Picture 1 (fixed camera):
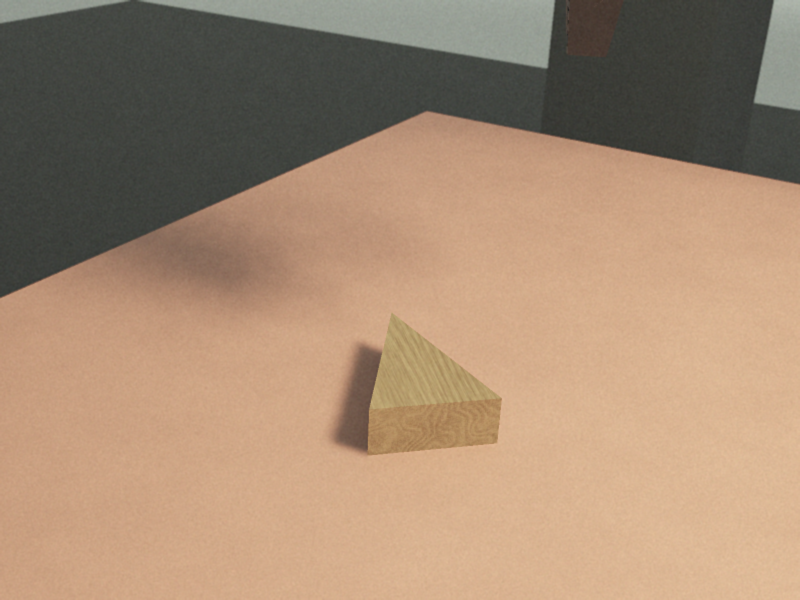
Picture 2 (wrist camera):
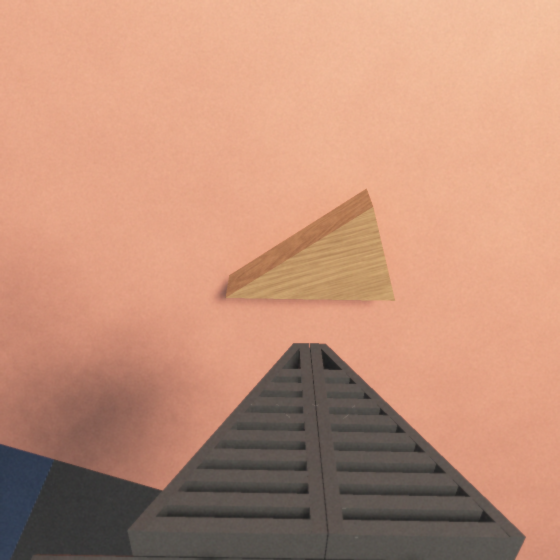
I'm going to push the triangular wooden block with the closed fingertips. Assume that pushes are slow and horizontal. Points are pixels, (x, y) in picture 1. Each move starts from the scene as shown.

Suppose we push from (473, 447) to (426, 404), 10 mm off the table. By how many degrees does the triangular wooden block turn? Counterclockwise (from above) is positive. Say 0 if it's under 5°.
0

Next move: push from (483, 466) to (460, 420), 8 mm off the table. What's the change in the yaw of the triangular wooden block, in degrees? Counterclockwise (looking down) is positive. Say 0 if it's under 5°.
13

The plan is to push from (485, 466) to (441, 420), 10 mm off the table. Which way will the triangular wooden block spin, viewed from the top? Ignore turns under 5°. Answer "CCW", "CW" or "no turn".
no turn

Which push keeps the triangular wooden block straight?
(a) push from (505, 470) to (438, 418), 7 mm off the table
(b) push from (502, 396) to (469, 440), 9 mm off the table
(a)

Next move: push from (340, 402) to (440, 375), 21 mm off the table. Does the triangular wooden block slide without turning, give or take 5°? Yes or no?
No

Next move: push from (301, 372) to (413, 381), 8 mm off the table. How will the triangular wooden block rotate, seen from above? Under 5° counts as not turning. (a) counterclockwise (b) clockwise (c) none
b

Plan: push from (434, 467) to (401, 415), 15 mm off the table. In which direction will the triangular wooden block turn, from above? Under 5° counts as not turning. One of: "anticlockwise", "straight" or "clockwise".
clockwise

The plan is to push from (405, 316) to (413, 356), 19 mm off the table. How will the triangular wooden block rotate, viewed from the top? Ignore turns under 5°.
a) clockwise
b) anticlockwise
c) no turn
b
